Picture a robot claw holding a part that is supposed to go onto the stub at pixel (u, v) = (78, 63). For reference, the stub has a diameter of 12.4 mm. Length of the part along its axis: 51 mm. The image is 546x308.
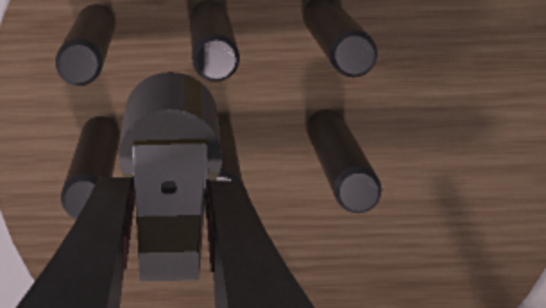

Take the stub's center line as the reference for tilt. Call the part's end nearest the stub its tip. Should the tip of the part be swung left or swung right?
It should be swung right.
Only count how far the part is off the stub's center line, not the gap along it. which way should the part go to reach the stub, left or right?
left
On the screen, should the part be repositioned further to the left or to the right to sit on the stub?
It should be repositioned further to the left.
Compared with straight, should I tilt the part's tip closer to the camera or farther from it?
Farther from the camera.
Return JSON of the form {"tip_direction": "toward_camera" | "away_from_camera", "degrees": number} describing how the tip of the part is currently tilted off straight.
{"tip_direction": "toward_camera", "degrees": 8}
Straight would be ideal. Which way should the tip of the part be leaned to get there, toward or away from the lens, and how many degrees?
Away from the lens, 8°
